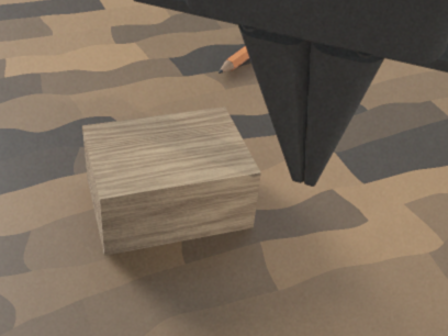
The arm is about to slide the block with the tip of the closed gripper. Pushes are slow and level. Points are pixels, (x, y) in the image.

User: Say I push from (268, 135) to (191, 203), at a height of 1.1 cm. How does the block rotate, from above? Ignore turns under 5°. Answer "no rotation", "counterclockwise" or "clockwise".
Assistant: clockwise
